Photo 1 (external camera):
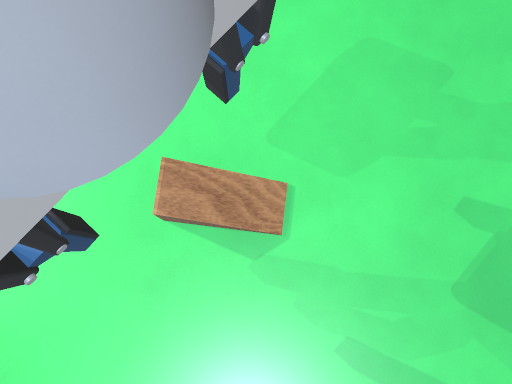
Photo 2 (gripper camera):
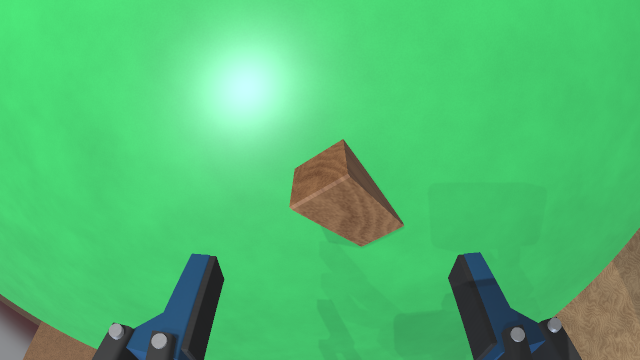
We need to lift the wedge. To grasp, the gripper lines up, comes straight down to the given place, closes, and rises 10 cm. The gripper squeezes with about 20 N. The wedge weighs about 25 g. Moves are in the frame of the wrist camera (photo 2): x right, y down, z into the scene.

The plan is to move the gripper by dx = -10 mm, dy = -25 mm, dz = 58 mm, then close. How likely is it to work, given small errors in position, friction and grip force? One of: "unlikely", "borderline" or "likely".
likely

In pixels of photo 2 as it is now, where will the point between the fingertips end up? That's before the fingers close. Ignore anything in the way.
(312, 189)

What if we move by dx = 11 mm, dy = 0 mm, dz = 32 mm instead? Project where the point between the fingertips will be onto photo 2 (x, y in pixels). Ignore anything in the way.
(359, 249)

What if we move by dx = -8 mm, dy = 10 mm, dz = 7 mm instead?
(314, 291)

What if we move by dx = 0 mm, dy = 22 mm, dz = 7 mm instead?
(336, 319)

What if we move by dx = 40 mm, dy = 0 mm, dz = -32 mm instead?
(497, 297)

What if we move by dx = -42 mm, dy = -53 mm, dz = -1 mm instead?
(214, 112)

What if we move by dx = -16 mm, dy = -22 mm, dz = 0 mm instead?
(290, 204)

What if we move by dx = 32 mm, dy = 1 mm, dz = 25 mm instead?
(410, 252)
